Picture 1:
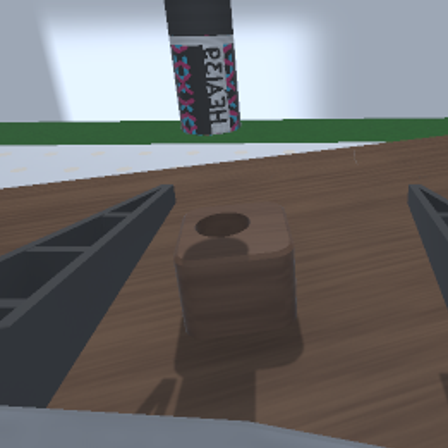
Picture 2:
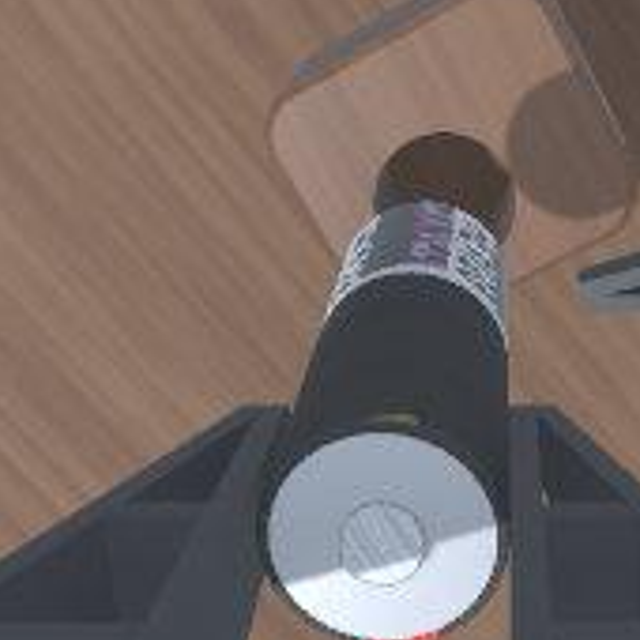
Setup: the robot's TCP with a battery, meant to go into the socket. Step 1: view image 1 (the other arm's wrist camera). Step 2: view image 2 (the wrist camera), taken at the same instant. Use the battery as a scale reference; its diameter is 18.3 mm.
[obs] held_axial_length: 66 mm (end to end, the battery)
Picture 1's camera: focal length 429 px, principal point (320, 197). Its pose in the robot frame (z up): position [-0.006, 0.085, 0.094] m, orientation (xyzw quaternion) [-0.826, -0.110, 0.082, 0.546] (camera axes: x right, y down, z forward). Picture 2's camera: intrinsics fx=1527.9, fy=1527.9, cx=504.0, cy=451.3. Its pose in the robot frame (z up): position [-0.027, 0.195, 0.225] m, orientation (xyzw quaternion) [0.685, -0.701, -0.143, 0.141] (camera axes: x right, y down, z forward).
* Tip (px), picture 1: (211, 128)
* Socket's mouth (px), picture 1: (222, 224)
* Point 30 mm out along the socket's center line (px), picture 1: (213, 139)
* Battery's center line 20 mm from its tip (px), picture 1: (204, 62)
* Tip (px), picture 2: (425, 281)
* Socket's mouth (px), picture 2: (444, 203)
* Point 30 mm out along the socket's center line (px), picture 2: (435, 268)
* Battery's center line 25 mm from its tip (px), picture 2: (413, 356)
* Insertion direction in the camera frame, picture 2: [0.00, -0.39, 0.92]
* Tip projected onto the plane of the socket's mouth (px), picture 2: (437, 208)
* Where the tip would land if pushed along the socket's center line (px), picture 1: (222, 222)

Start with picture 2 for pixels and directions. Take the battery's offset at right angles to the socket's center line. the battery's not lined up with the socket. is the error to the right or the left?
to the left

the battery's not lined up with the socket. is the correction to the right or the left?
to the right

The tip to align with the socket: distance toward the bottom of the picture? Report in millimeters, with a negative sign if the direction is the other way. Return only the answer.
-0.6

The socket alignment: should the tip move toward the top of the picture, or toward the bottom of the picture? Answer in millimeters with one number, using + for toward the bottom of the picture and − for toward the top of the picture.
-0.6
